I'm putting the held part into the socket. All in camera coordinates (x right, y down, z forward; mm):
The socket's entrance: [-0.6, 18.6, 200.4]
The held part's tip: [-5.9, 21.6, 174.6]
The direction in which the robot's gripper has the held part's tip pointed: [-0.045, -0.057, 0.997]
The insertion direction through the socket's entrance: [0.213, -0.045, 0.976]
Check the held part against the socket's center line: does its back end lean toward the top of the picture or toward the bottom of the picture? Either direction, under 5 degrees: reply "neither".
neither
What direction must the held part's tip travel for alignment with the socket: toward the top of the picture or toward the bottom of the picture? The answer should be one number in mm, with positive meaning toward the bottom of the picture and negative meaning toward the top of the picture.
-1.8
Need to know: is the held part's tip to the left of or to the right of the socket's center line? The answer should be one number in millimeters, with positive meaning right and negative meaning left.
+0.4
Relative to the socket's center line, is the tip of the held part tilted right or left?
left
